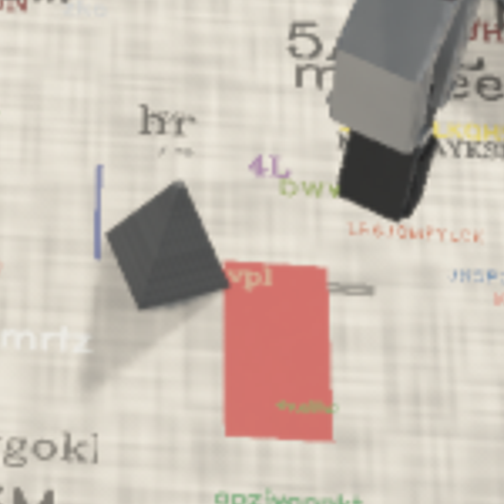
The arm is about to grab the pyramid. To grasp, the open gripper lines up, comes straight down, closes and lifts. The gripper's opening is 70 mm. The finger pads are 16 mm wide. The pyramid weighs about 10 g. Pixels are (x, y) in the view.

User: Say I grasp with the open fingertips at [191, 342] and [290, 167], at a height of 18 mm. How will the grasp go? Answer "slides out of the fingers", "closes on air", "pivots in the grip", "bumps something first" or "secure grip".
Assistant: closes on air
